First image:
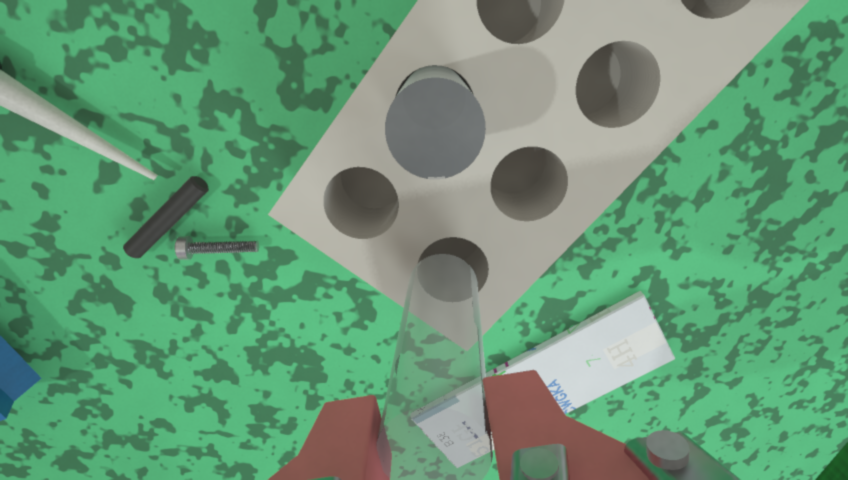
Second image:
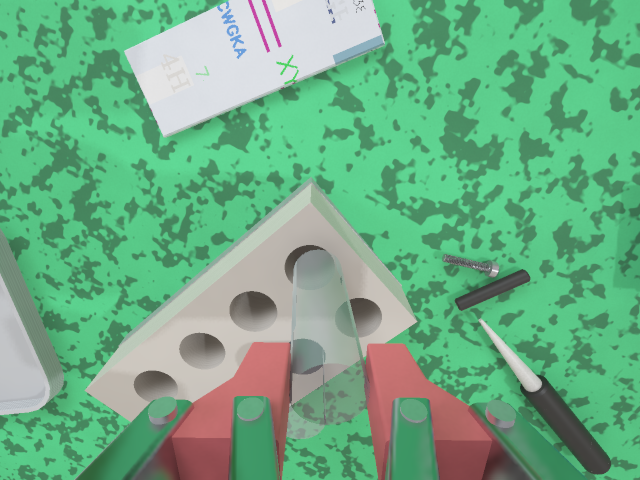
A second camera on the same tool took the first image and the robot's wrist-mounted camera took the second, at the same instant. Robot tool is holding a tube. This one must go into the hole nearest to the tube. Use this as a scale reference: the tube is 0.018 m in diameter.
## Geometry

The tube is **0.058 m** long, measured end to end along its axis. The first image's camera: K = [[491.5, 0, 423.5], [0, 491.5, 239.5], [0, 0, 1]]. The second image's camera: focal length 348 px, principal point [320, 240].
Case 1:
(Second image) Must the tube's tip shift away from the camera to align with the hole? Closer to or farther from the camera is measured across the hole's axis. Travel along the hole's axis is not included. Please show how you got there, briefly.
The second image: tip at [317, 270], hole at [309, 268]
The first image: tip at [443, 283], hole at [452, 270]
Let g be the gap along the axis, d the offset away from the second image's camera, and s the offset to the right in the second image
s ≈ 2.9 mm
In the second image it looks 0.8 mm out along the axis: 0.45 g + 0.89 d - 0.02 s = 0.8
In the first image it looks 3.3 mm out along the axis: 0.43 g - 0.9 d + 0.08 s = 3.3
Solving: g = 4.4 mm, d = -1.3 mm
Answer: Yes
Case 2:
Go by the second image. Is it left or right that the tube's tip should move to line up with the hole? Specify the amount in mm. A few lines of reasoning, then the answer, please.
Tip at [317, 270], hole at [309, 268]
Gap along the axis ≈ 4.4 mm
Pushed straight in, it lands at [317, 265]
Its miss has a component of 7.7 px right
Scale that way ≈ 2.6 px/mm
Offset = 7.7 / 2.6 = 3.0 mm
Answer: 3.0 mm left
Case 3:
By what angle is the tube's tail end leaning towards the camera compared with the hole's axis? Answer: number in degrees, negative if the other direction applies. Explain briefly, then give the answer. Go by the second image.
If it were straight, the tube would be seen about 27° from end-on
It's seen about 28° from end-on
Its tail end leans 28 - 27 = 1° away from the camera, so its tip points towards the camera
Answer: -1
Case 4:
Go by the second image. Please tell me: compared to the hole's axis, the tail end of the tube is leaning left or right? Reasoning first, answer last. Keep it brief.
Tip at [317, 270]
50 mm back along its center line: [327, 368]
If it were straight, that would be at [319, 366]
The difference has a component of 8.6 px right
At about 4.17 px/mm, that's 8.6 / 4.17 = 2.1 mm
Its tail end leans asin(2.1 / 50) = 2° that way, so its tip points left
Answer: Right
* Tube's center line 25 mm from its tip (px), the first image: [440, 335]
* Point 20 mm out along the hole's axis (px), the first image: [455, 307]
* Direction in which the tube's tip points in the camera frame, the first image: [0.06, -0.37, 0.93]
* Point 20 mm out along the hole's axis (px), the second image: [309, 295]
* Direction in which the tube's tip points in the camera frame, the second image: [-0.05, -0.39, 0.92]
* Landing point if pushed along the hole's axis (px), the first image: [442, 276]
